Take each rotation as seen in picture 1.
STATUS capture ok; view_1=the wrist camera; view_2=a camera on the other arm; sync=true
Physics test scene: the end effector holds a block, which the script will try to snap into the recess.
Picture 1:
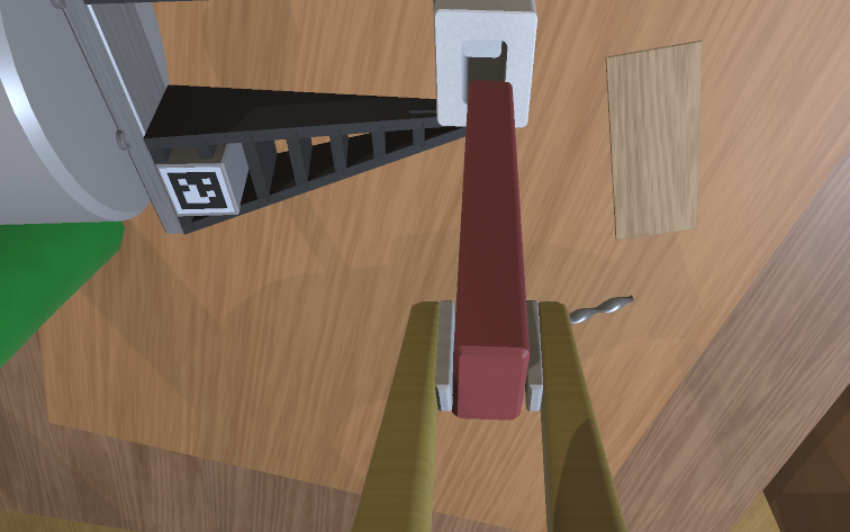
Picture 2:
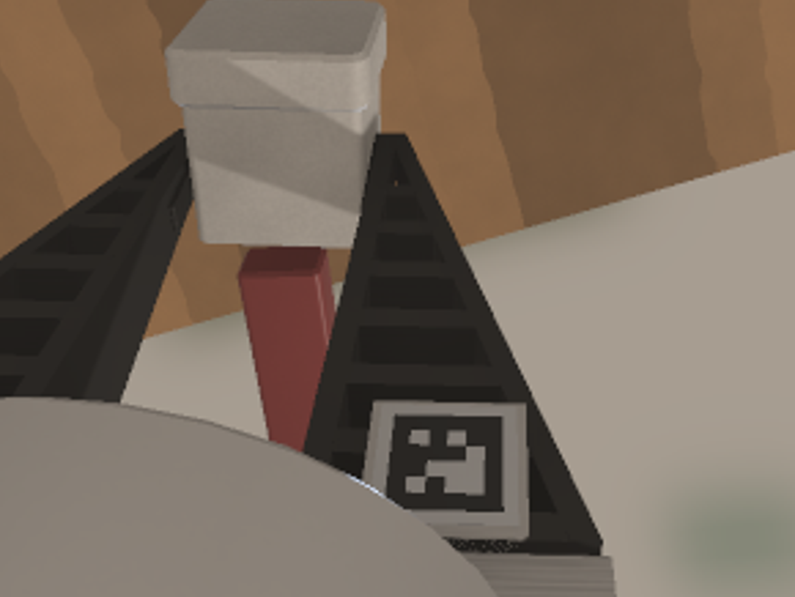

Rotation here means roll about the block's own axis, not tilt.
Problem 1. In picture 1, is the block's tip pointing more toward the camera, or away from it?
Away

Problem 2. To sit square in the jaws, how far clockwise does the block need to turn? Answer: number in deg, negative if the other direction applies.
-3
